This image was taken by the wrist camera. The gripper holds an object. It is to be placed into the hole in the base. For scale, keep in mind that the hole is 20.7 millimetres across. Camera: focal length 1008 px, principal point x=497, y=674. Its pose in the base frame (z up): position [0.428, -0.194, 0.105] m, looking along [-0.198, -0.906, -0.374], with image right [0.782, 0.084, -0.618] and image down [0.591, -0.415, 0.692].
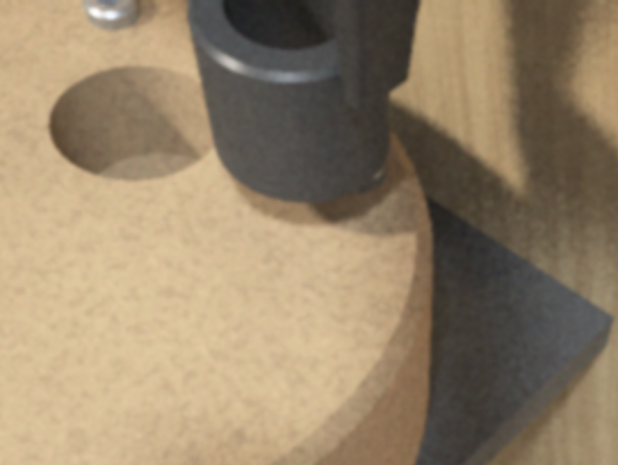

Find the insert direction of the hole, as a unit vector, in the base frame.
[0.00, -1.00, 0.00]
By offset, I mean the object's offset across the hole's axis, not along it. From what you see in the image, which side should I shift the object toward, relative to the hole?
The left
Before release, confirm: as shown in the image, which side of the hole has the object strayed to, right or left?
Right
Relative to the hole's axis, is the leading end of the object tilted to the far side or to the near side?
Far side
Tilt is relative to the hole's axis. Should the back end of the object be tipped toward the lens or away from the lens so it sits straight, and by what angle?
Away from the lens, 3°
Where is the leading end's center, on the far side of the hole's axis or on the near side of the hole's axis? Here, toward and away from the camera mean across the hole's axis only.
Near side
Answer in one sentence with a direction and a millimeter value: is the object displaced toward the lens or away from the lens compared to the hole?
It is displaced 14 mm toward the lens.
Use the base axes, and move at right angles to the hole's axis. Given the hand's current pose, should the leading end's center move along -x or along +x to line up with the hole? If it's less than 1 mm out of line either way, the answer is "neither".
-x
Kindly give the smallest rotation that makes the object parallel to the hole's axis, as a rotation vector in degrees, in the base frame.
[-3, 0, 2]
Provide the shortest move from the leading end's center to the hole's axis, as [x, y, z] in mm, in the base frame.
[-22.8, 0.0, 5.9]
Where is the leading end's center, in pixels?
x=302, y=135
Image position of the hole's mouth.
x=136, y=121
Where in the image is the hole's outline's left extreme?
x=48, y=128
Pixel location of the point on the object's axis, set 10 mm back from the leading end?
x=293, y=53
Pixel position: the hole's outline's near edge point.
x=144, y=180
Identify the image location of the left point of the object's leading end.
x=213, y=144
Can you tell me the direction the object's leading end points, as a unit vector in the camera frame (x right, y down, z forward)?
[-0.08, 0.36, 0.93]
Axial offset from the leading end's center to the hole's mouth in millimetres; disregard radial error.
7 mm
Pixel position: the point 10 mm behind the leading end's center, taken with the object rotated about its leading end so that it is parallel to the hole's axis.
x=294, y=49
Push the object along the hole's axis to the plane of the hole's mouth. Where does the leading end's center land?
x=308, y=188
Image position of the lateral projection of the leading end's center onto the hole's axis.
x=121, y=65
